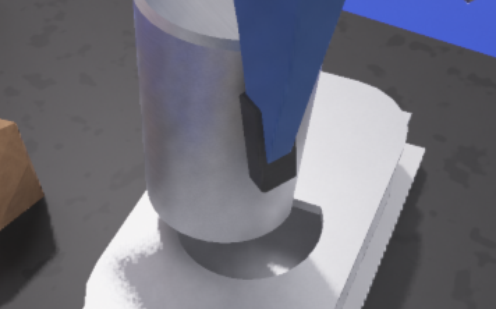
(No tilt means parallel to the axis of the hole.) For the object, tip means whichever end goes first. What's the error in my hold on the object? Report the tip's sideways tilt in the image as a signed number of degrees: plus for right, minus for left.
-6°
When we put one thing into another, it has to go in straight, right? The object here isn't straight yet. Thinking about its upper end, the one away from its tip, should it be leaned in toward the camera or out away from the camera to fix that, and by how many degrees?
In toward the camera, 3 degrees.
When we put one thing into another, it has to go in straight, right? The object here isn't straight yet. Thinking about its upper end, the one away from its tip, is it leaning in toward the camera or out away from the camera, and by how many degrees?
Out away from the camera, 3 degrees.
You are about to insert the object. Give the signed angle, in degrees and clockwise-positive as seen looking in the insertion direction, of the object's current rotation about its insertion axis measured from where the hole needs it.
+36°
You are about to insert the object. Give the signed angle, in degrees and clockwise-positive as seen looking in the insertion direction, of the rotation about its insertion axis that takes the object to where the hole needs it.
-36°
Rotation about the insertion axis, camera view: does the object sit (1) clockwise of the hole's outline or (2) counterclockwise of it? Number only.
1
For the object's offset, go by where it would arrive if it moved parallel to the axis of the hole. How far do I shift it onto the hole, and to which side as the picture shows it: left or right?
7 mm to the right
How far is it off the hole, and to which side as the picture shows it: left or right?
7 mm to the left
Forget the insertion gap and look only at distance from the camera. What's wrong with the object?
Too far from the camera.
